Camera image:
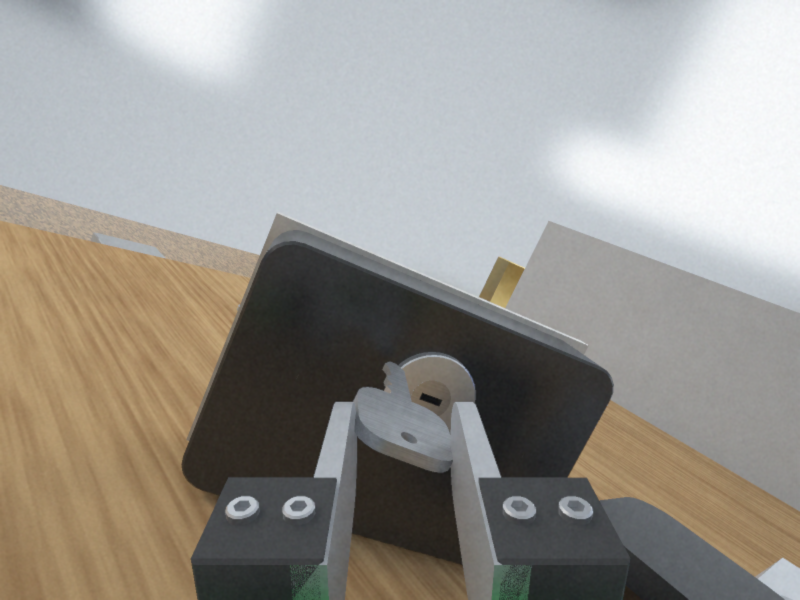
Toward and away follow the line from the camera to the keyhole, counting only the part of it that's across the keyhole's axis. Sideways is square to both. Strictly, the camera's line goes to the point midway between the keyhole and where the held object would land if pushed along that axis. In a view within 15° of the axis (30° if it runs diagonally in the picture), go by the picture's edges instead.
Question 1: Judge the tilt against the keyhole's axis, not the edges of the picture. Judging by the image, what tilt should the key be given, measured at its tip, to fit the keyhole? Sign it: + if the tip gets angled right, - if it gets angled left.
-4°
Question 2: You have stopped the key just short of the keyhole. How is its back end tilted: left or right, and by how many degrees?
Left, 4°
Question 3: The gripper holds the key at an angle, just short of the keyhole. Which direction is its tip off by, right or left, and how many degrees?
Right, 4 degrees
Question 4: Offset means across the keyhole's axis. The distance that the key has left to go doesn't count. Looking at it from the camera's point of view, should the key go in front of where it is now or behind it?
behind
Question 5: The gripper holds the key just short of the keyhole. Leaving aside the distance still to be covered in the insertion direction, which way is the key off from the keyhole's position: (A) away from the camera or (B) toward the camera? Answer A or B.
B
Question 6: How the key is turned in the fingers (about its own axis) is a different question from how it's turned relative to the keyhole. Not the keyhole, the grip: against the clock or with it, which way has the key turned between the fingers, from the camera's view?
with
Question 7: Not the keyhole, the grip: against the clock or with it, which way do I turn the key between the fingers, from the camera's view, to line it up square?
against
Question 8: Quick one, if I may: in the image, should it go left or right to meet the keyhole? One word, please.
right
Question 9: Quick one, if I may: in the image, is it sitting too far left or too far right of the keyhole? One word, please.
left
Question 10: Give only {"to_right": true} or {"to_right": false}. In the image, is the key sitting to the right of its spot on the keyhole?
{"to_right": false}
